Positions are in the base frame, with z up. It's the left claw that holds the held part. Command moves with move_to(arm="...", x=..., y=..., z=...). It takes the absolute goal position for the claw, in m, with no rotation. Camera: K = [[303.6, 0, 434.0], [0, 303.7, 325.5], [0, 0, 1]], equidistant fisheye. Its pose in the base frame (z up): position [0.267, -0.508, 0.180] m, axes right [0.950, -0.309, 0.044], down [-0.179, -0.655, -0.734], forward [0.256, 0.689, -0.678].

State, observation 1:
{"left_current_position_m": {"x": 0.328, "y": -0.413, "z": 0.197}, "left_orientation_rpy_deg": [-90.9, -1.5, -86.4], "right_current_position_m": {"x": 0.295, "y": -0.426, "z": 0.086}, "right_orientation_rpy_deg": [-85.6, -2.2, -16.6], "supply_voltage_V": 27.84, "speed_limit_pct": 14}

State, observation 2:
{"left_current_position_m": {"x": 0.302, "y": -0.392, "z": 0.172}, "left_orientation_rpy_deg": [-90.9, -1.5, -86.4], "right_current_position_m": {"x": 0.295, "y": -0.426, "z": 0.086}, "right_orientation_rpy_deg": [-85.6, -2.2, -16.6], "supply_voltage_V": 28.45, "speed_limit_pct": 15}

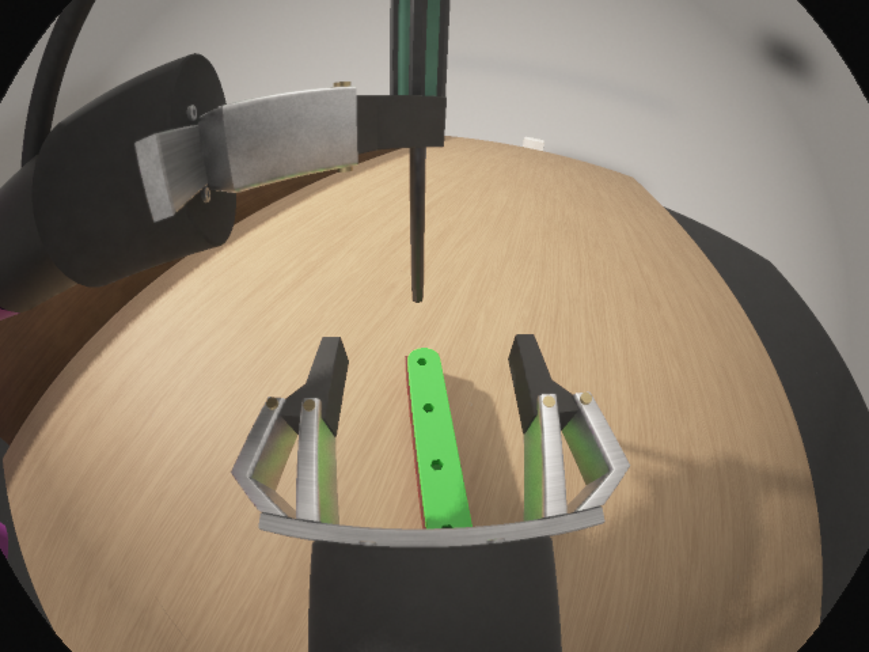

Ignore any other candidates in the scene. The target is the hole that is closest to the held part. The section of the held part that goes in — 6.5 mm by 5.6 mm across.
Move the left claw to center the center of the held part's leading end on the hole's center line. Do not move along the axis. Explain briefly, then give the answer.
Now at {"x": 0.302, "y": -0.392, "z": 0.172}
Move by {"x": 0.003, "y": -0.001, "z": 0.000}
x: 0.302 + 0.003 = 0.305
y: -0.392 - 0.001 = -0.393
z: 0.172 + 0.000 = 0.172
Answer: move_to(arm="left", x=0.305, y=-0.393, z=0.172)
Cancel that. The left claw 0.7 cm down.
move_to(arm="left", x=0.302, y=-0.392, z=0.165)
